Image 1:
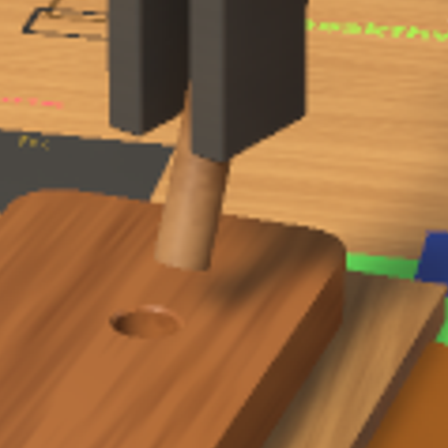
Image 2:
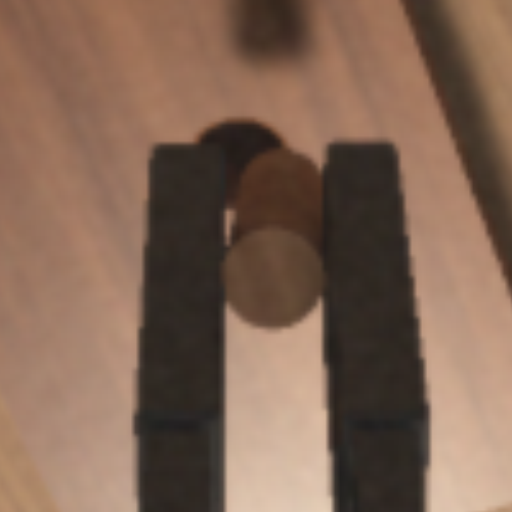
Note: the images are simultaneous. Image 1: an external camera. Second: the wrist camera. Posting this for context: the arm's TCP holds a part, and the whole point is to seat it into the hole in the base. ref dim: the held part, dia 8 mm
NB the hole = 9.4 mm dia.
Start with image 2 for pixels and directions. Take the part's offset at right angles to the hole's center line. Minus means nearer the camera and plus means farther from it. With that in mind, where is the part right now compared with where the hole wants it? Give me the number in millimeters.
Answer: -2.4 mm
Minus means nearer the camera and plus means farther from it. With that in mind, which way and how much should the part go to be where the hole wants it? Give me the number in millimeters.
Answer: +2.4 mm
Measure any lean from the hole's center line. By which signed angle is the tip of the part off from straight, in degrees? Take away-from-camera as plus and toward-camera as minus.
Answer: +19°
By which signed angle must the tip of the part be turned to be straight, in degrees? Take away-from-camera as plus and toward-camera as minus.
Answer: -19°
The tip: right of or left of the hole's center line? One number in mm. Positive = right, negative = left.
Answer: 4.0
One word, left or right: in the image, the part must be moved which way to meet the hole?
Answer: left
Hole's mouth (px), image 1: [146, 321]
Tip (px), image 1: [181, 264]
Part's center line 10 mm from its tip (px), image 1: [195, 194]
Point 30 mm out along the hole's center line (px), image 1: [151, 127]
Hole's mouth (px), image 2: [239, 164]
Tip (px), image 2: [282, 191]
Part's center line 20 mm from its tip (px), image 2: [277, 237]
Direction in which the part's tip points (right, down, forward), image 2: [0.05, -0.13, 0.99]
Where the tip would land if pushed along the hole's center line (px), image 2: [280, 141]
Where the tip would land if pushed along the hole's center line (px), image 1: [179, 324]
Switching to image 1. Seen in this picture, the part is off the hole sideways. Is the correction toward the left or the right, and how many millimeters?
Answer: Toward the left, 4.7 mm
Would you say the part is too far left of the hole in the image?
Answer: No
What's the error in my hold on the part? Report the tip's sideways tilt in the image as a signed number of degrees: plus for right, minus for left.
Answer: -10°
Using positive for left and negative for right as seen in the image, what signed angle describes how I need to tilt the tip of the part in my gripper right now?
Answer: -10°
